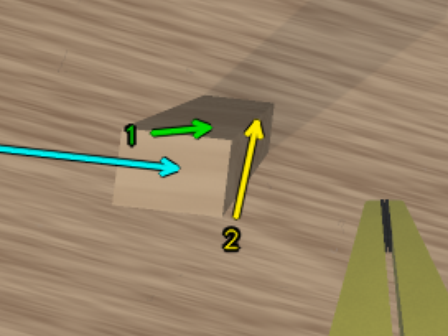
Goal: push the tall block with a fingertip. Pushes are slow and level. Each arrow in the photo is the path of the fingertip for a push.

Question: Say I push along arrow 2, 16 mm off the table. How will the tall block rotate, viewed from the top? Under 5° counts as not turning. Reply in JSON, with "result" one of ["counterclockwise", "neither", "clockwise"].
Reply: {"result": "counterclockwise"}
